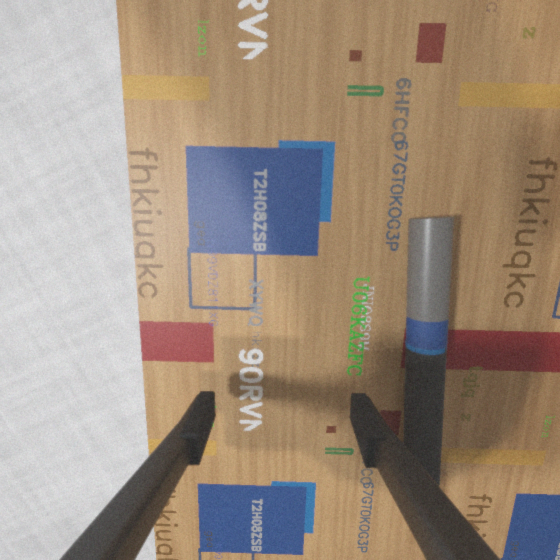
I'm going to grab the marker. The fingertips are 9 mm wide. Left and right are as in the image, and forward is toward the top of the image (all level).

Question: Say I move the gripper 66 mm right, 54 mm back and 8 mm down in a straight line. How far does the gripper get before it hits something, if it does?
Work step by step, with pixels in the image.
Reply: Path of the gripper's tip: (282, 404) to (422, 497)
Height above the table: 17 mm to 8 mm
After 28 mm, a finger hits the marker at (416, 432).
Answer: About 28 mm
